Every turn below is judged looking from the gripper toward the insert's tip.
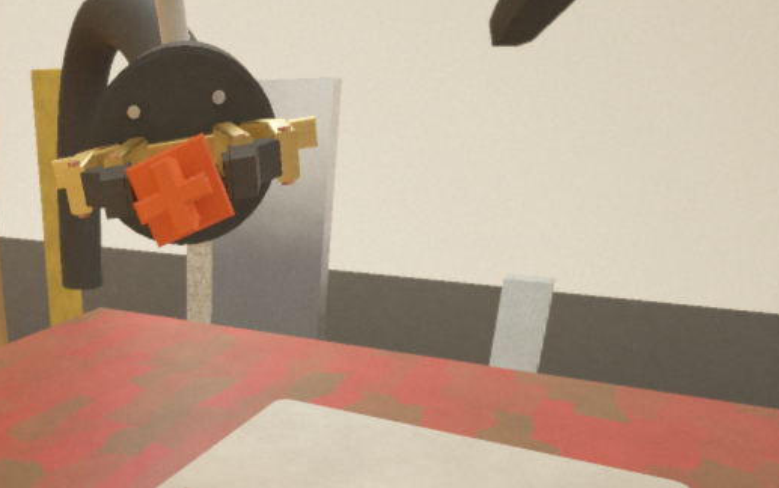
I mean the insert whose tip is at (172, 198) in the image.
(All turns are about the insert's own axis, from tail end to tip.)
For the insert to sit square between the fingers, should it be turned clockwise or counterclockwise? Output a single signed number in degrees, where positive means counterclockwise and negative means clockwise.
15
